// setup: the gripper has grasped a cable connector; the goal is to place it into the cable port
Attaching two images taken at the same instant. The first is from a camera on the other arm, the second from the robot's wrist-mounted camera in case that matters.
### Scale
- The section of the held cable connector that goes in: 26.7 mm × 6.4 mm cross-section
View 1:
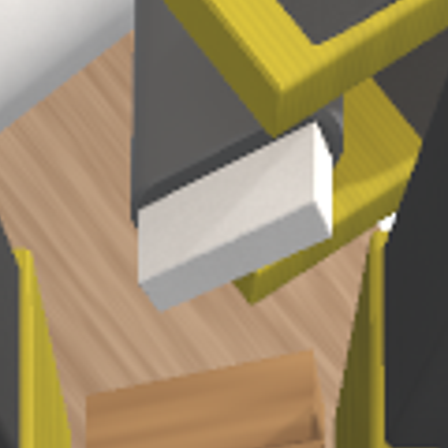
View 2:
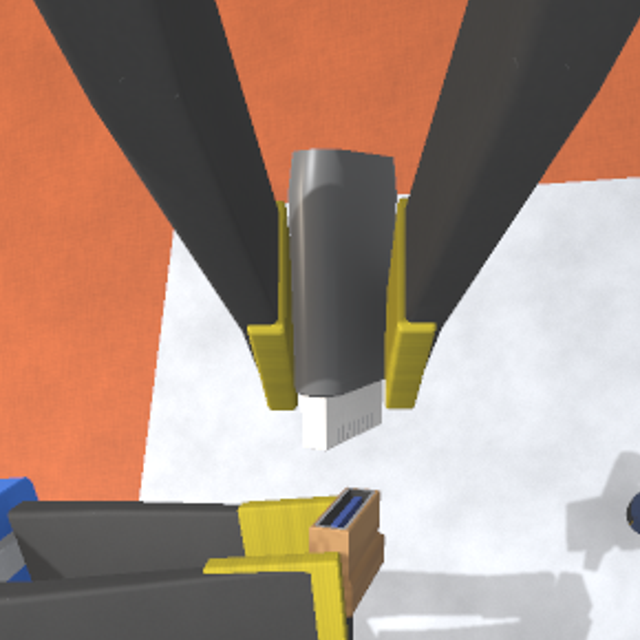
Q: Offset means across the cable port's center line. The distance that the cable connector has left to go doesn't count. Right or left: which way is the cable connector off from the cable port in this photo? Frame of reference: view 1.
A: It's off to the right.
